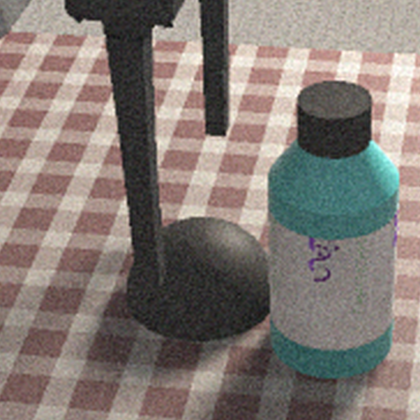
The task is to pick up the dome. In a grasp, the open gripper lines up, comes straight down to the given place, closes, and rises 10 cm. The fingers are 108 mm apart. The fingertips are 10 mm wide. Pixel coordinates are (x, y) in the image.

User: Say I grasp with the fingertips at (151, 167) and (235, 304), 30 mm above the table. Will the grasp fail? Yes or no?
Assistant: Yes
